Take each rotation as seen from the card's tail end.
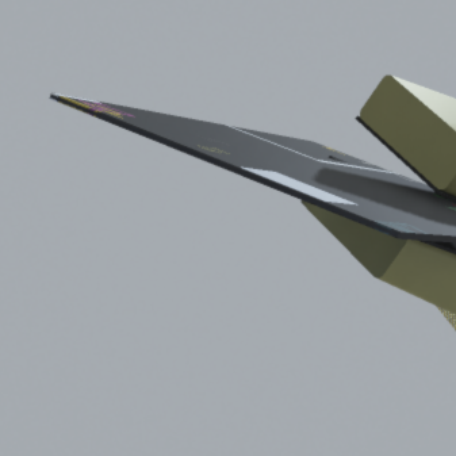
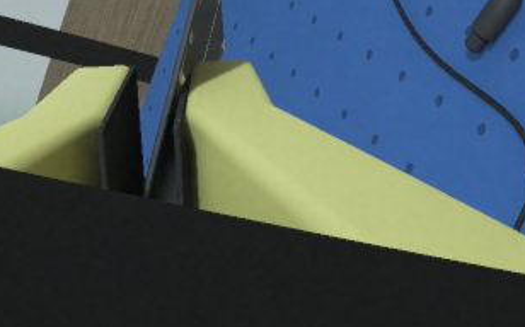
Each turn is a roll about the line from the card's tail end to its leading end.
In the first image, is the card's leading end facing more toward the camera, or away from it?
Toward
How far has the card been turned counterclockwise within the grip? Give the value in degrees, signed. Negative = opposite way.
-17
